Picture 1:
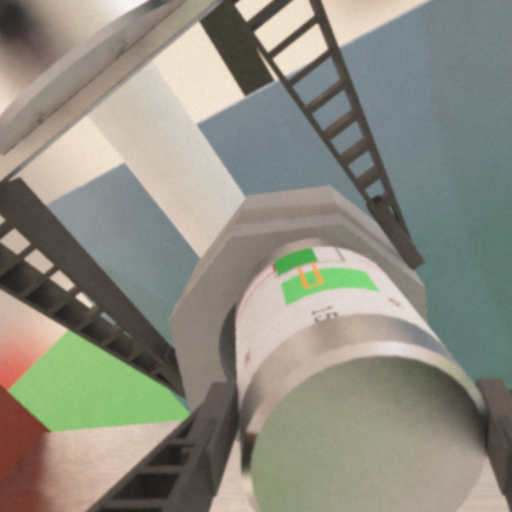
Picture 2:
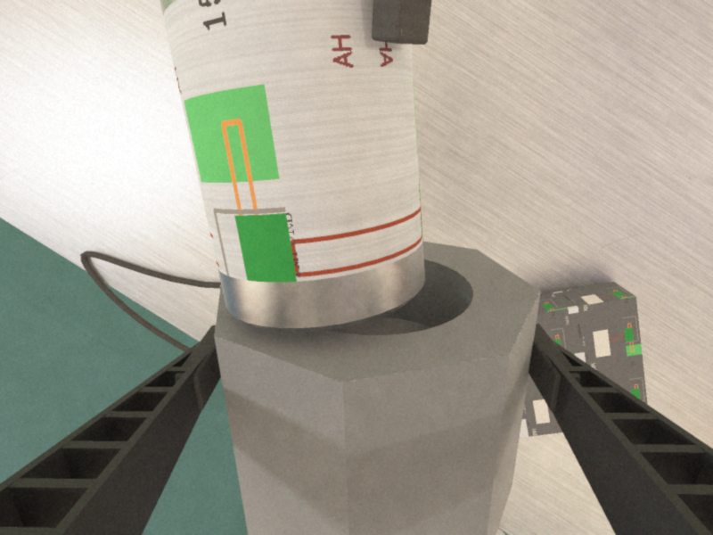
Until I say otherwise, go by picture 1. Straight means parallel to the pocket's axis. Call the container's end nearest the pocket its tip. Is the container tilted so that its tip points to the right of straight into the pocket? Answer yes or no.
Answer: no
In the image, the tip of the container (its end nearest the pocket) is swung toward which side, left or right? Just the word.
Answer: left
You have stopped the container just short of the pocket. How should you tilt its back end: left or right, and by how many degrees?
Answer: Left, 6.0°
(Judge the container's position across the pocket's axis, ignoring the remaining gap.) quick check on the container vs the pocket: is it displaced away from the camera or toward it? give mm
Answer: toward the camera, 15 mm
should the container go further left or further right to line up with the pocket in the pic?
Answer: further left
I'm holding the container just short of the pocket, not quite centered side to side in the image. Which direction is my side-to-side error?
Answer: Rightward.
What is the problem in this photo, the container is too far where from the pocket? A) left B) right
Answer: B
